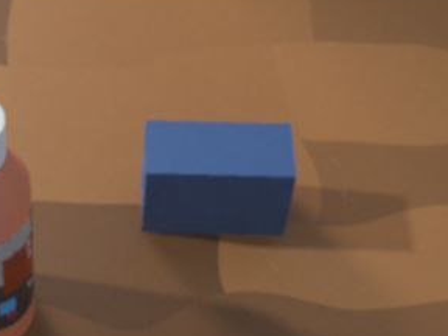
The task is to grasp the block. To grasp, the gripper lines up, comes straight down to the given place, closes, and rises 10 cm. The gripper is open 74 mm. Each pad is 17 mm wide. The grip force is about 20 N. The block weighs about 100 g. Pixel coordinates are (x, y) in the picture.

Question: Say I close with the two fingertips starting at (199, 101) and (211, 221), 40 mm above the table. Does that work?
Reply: Yes
